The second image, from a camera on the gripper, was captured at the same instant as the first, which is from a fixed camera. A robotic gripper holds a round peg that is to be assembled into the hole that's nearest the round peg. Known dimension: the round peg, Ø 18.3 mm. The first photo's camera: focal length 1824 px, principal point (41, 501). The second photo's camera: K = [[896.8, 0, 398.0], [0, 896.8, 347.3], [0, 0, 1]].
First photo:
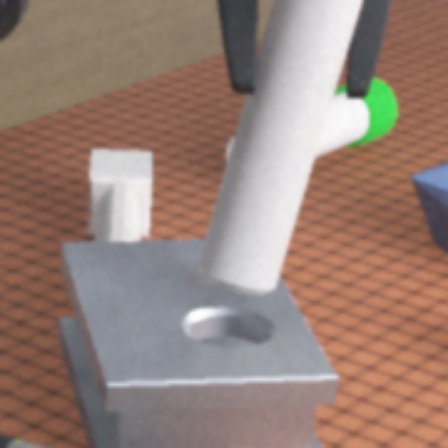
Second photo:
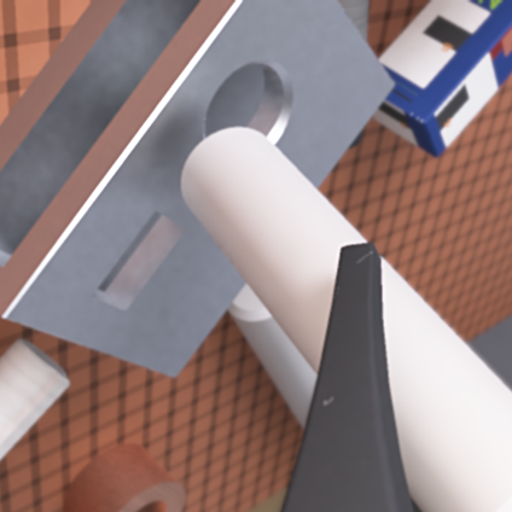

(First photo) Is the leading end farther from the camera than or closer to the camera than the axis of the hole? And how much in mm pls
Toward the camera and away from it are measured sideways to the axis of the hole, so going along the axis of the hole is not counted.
11 mm farther
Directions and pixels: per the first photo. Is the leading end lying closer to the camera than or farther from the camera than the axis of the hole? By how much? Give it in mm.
11 mm farther
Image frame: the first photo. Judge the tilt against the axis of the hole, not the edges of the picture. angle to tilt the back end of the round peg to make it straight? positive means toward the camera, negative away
+11.6°
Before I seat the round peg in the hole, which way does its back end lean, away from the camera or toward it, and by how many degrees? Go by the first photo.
Away from the camera, by 11.6 degrees.
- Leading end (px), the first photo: (233, 284)
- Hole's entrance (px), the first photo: (228, 327)
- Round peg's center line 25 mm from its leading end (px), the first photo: (265, 178)
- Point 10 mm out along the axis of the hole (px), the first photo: (232, 286)
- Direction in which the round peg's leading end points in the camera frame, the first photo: [-0.24, 0.91, 0.34]
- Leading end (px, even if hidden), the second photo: (226, 170)
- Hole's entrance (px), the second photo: (249, 115)
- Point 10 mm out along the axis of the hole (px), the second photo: (286, 140)
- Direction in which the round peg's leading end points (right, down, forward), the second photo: [-0.52, -0.59, 0.61]
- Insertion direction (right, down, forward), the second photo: [-0.72, -0.56, 0.41]
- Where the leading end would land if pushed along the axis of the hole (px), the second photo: (206, 155)
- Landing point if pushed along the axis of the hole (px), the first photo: (231, 307)
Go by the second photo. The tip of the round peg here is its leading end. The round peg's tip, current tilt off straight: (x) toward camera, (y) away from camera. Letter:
y
